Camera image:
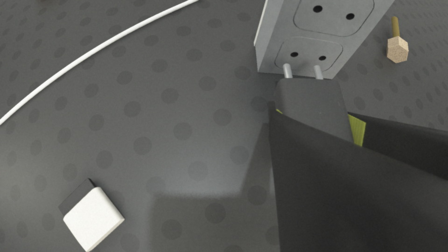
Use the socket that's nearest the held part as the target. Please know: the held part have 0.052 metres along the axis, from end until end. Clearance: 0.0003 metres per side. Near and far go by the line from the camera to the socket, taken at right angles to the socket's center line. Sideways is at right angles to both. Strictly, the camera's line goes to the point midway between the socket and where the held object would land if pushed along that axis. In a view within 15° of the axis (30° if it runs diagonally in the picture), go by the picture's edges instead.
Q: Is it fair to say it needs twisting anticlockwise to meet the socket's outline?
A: No
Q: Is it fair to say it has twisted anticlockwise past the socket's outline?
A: Yes
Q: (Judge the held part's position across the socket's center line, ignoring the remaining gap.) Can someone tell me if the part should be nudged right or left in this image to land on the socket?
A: It should be nudged right.
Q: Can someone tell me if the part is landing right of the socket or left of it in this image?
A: It's landing left of it.
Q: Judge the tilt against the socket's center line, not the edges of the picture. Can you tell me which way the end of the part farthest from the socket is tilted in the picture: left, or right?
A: Right
